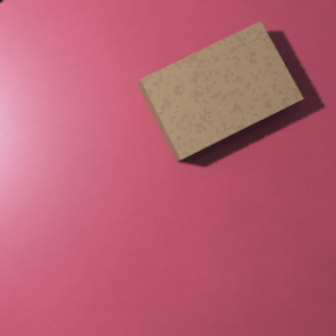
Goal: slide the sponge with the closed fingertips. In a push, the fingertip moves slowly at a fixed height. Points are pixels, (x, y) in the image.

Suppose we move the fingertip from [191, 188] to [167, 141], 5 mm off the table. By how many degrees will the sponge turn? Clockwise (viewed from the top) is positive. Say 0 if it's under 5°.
19

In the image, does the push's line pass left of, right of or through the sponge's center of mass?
Left of it

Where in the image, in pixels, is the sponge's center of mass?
[217, 92]

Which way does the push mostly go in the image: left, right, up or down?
up
